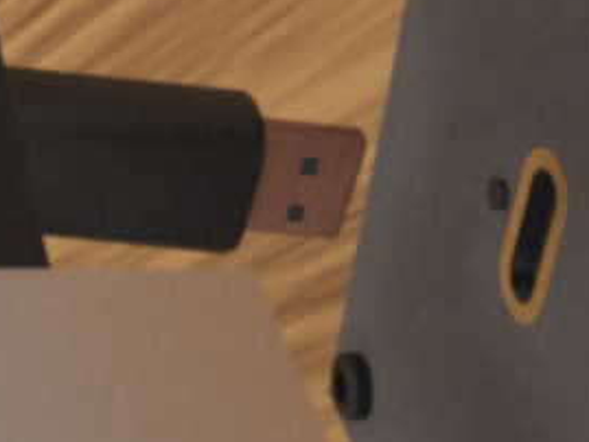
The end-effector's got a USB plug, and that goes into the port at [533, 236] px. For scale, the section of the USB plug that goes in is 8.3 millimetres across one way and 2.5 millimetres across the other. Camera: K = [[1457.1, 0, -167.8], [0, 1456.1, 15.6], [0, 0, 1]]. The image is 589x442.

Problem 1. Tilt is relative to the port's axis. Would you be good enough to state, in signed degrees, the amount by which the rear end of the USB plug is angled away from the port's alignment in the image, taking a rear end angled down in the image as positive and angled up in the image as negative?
-6°
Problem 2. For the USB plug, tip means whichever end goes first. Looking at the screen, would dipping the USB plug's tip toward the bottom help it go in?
No
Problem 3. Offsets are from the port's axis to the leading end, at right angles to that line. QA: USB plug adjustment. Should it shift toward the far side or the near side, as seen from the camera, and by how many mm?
Near side, 10 mm
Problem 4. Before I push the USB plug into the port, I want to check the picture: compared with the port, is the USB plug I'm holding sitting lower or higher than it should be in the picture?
higher
